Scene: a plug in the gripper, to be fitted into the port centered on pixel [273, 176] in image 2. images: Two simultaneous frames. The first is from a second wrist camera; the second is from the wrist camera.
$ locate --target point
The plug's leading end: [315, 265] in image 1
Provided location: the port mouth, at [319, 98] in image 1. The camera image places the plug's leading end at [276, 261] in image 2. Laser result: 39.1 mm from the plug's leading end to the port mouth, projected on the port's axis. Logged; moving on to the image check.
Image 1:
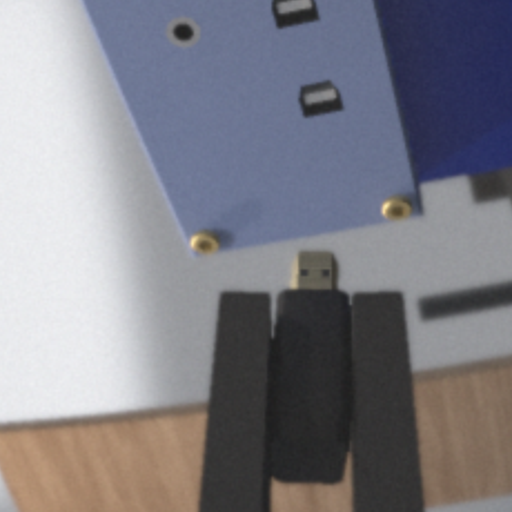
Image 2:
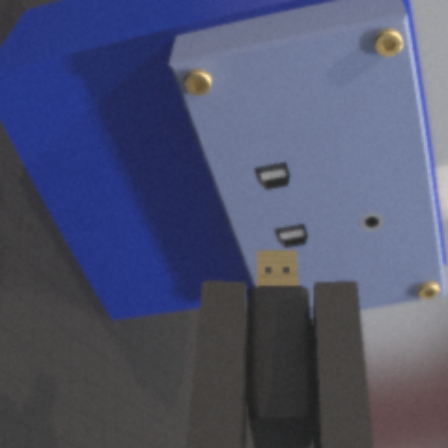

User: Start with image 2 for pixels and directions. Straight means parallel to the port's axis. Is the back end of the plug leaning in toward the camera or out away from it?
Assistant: away

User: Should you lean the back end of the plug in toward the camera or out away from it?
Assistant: toward

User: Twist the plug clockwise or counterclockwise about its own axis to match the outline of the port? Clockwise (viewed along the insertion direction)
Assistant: counterclockwise

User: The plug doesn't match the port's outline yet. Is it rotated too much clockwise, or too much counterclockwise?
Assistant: It's rotated too much clockwise.

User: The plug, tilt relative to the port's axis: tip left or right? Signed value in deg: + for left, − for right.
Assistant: +2

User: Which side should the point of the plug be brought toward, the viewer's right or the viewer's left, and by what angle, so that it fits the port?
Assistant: The viewer's right, 2°

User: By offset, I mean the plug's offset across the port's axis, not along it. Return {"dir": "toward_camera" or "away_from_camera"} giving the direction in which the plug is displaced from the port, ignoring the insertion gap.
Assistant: {"dir": "toward_camera"}

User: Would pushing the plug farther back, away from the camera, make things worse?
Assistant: No

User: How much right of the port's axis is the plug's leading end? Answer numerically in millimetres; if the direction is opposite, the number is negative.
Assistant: +0.9
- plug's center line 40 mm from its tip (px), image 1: [308, 459]
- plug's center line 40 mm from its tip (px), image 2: [282, 431]
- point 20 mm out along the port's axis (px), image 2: [272, 229]
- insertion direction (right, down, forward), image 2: [0.00, -0.61, 0.80]
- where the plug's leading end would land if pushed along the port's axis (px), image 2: [277, 150]
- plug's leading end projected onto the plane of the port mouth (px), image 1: [314, 132]

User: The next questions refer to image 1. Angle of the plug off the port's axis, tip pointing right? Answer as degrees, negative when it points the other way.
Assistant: +2
